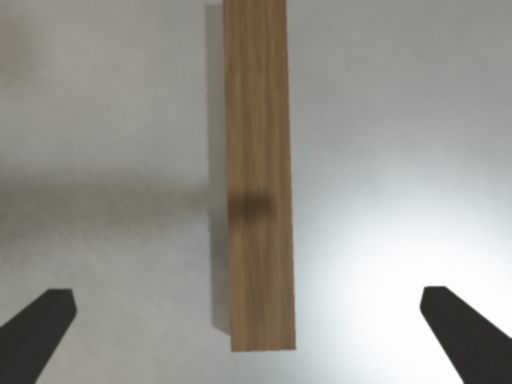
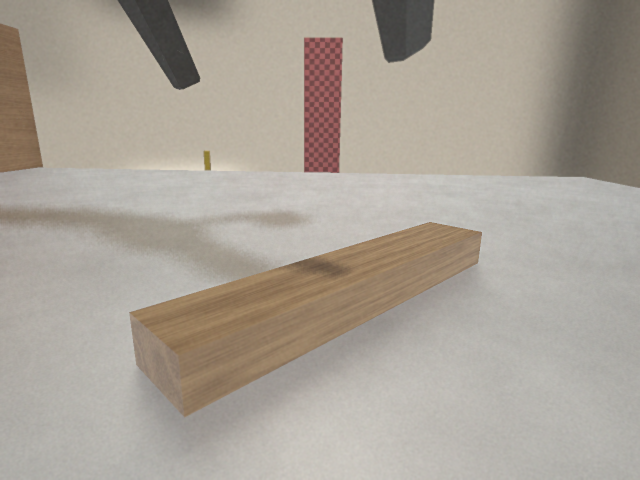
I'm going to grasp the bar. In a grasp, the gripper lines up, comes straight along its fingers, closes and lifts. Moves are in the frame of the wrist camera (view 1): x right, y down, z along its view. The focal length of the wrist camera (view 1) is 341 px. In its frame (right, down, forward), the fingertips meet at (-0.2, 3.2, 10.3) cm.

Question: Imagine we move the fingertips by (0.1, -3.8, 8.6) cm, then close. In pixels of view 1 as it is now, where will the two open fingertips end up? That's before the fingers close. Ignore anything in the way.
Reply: (159, 180) and (347, 180)

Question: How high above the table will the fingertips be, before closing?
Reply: 0.6 cm

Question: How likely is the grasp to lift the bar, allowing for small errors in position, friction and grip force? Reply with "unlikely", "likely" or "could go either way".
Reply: likely
